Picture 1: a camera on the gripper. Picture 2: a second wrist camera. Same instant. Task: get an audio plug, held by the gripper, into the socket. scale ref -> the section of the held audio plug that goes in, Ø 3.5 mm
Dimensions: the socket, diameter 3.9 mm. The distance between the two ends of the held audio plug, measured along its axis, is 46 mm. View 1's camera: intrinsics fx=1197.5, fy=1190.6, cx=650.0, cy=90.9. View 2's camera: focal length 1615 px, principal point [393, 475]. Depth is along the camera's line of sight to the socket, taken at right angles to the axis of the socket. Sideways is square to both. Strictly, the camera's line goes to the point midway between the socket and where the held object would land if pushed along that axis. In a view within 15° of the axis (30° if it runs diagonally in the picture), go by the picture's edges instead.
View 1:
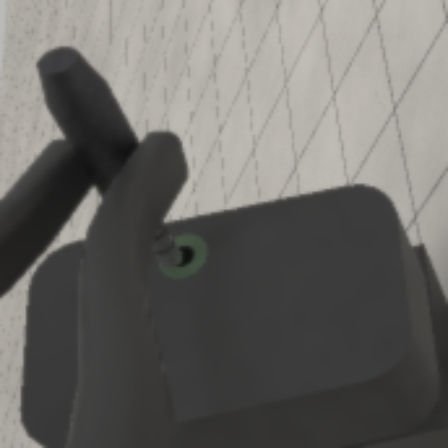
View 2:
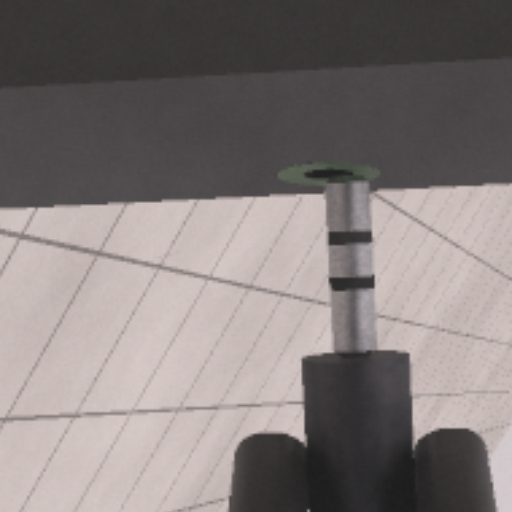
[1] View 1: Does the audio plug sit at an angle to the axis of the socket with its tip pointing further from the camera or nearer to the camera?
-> nearer
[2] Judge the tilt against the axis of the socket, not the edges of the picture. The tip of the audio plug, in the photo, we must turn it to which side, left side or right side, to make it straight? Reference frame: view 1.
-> right
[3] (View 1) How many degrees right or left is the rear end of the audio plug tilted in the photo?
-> 6° right.
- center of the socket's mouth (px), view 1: [183, 256]
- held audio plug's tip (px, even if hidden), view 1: [172, 261]
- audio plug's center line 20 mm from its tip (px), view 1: [127, 183]
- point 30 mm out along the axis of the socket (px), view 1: [111, 166]
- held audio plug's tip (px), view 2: [346, 175]
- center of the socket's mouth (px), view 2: [328, 173]
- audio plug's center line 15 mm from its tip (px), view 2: [356, 368]
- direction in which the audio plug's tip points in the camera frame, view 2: [-0.04, -0.98, -0.17]
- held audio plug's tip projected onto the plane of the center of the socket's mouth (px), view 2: [346, 170]
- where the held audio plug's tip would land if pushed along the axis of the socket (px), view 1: [173, 262]
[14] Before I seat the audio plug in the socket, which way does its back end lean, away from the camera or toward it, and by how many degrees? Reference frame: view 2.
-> Away from the camera, by 12 degrees.
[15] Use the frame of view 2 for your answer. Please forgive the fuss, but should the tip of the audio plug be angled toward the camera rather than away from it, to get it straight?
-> No
